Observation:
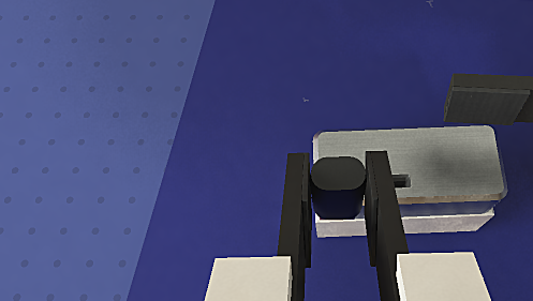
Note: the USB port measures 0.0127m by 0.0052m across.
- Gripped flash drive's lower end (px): [337, 213]
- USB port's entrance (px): [393, 181]
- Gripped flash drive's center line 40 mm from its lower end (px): [338, 176]
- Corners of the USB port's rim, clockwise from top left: [375, 175], [409, 173], [411, 187], [376, 188]
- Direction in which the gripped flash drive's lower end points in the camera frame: [0.01, 0.38, 0.93]
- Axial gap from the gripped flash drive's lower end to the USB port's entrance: 8 mm
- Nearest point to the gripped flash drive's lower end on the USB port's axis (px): [395, 174]
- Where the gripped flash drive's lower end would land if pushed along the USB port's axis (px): [336, 219]
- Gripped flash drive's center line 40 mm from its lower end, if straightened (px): [338, 176]
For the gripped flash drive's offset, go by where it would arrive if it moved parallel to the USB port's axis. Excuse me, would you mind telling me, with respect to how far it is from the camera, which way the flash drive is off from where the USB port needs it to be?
Too near the camera
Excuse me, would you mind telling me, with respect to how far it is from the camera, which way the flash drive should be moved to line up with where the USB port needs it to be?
Farther from the camera
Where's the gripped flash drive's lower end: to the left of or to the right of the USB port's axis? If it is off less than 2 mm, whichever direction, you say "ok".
Left
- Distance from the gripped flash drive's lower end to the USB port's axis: 25 mm
